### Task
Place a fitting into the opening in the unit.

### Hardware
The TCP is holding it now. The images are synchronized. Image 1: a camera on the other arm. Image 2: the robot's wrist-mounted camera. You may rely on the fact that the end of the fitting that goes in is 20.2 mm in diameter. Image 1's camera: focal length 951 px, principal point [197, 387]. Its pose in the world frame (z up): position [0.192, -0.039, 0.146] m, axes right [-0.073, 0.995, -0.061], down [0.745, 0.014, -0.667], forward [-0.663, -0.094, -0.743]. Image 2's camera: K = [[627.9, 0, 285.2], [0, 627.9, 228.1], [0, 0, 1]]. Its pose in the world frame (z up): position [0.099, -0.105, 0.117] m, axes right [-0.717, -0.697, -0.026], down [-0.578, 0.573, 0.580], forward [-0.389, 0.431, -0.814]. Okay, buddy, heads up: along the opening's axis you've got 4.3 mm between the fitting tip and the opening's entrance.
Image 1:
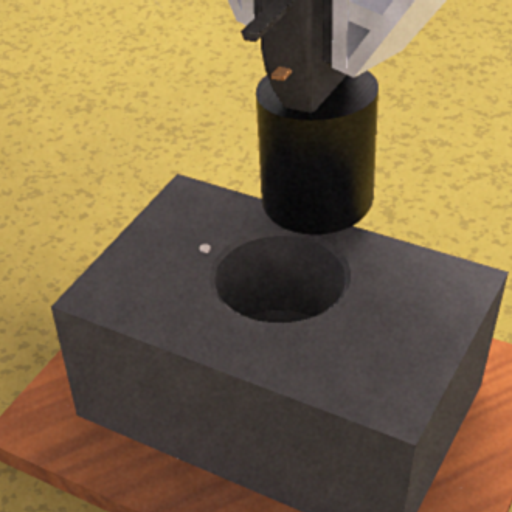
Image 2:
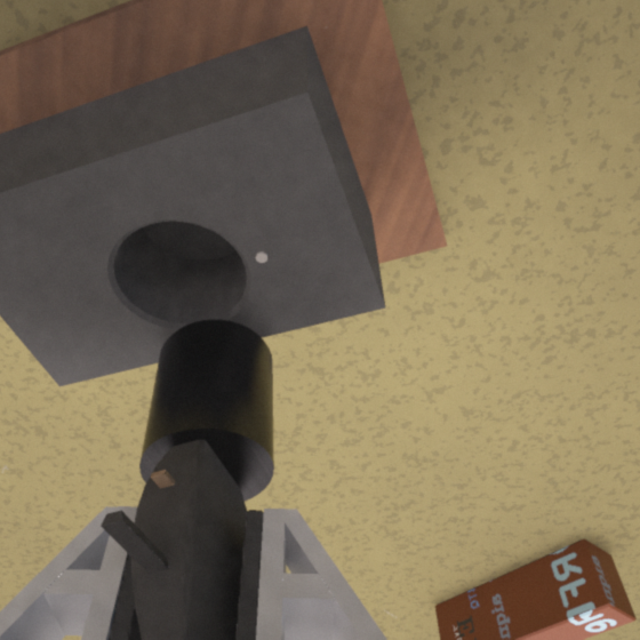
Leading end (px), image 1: [317, 202]
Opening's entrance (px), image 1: [279, 273]
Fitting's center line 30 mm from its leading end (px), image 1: [316, 46]
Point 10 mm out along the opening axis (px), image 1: [280, 229]
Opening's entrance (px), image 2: [179, 278]
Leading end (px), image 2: [216, 358]
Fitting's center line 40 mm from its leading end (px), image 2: [197, 590]
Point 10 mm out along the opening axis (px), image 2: [169, 319]
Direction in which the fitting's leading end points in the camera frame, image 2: [-0.03, -0.58, 0.81]
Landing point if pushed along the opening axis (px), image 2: [219, 340]
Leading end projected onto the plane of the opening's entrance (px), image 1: [316, 221]
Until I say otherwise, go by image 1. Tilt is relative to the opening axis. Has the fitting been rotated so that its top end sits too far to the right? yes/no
no
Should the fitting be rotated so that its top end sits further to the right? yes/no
yes
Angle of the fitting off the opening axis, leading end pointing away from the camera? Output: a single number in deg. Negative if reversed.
-2
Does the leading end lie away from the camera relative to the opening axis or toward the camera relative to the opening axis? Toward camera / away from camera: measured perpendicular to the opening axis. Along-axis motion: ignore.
Away
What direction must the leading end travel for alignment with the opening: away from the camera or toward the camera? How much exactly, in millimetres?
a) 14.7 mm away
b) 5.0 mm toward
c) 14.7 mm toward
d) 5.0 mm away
c
